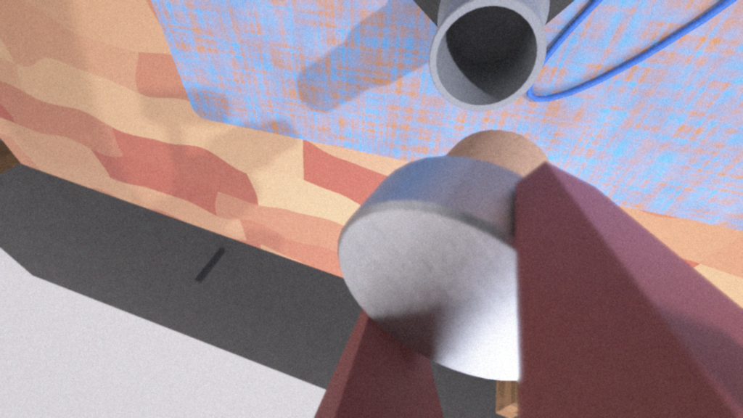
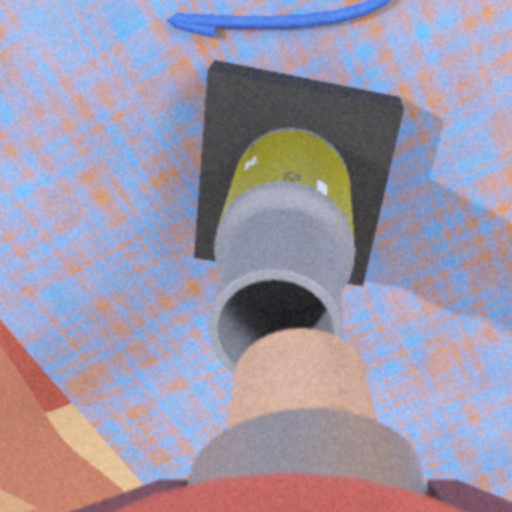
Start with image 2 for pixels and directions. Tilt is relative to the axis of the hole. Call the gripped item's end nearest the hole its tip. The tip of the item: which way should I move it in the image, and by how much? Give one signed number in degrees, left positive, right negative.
-5°
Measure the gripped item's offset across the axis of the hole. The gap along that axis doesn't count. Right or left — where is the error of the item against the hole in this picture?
Right
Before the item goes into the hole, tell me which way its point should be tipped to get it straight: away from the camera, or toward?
Away
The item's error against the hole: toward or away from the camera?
Toward
